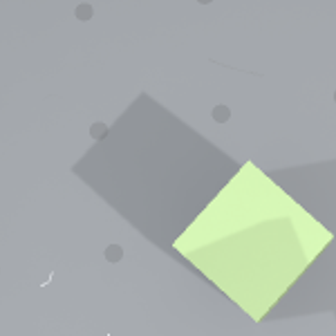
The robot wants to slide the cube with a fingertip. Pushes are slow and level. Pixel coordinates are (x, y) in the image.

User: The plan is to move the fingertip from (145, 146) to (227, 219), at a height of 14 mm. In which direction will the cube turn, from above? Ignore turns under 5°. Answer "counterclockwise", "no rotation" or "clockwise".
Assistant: no rotation
